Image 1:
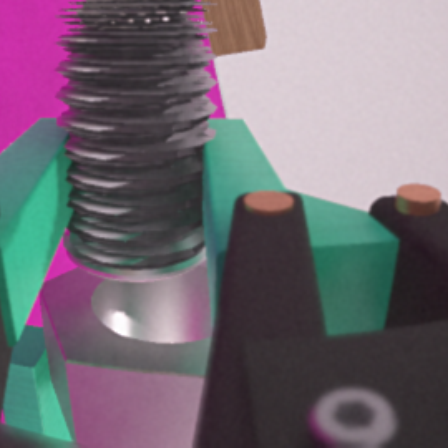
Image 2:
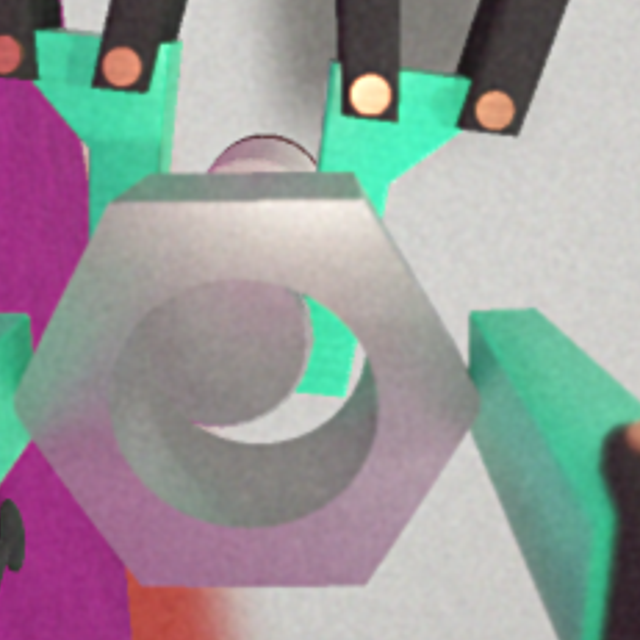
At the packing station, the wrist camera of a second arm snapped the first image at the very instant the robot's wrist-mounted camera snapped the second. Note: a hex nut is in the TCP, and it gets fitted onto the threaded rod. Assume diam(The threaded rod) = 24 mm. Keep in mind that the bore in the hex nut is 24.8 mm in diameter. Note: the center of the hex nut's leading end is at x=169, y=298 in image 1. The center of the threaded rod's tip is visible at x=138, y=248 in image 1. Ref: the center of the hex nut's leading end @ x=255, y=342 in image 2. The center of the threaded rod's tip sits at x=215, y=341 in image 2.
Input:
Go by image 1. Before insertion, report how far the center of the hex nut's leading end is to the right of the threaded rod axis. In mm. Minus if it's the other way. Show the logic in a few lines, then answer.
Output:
Leading end at x=169, y=298, threaded rod at x=138, y=248
Gap along the axis ≈ 7.5 mm
Pushed straight on, it lands at x=169, y=257
Its miss has a component of 31.0 px right
Scale that way ≈ 6.43 px/mm
Offset = 31.0 / 6.43 = 4.8 mm
So: 4.8

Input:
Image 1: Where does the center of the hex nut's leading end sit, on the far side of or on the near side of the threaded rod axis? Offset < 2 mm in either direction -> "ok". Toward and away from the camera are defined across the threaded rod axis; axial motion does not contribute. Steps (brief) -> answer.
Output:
Image 1: leading end at x=169, y=298, threaded rod at x=138, y=248
Image 2: leading end at x=255, y=342, threaded rod at x=215, y=341
Let g be the gap along the axis, d the offset away from image 1's camera, and s the offset to the right in image 1
s ≈ 4.8 mm
In image 1 it looks 8.2 mm out along the axis: 0.9 g - 0.44 d + 0.01 s = 8.2
In image 2 it looks -1.3 mm out along the axis: 0.32 g + 0.93 d - 0.15 s = -1.3
Solving: g = 7.5 mm, d = -3.2 mm
So: near side

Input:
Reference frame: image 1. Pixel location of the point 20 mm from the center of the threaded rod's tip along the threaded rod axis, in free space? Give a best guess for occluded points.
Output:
x=141, y=348

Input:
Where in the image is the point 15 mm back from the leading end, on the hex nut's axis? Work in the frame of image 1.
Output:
x=170, y=370

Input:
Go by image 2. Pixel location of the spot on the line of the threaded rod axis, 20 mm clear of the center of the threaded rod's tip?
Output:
x=196, y=401

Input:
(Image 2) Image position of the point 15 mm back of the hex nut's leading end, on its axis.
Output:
x=246, y=389

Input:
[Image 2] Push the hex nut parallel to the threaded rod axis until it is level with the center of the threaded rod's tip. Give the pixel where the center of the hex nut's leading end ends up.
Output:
x=259, y=323
